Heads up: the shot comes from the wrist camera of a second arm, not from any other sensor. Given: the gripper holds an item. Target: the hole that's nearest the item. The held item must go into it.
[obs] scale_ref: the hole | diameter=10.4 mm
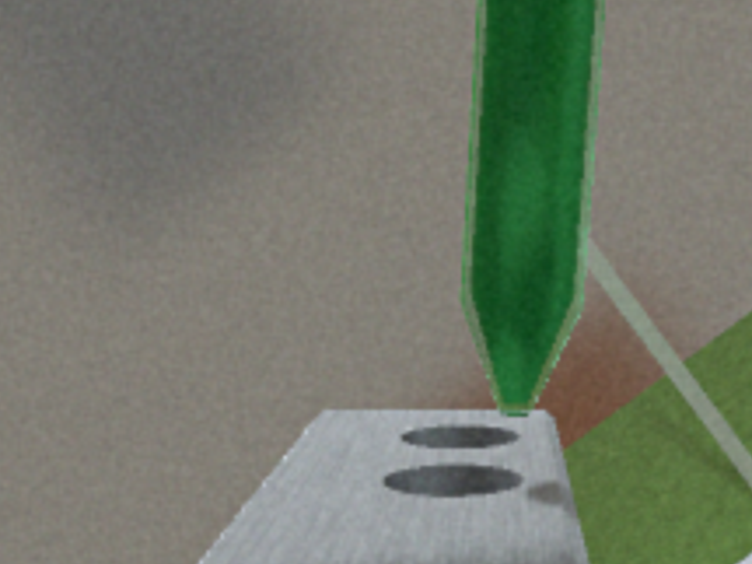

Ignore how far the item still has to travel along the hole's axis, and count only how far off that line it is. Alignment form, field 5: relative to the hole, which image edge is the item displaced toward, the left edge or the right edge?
Right edge
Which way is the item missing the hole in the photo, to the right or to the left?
It's missing it to the right.
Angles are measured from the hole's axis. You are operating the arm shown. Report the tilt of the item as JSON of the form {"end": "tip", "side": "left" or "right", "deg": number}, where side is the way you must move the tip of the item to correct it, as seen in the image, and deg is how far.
{"end": "tip", "side": "right", "deg": 4}
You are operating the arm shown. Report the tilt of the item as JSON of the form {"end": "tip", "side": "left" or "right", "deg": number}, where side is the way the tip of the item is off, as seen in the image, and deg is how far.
{"end": "tip", "side": "left", "deg": 4}
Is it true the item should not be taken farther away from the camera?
No
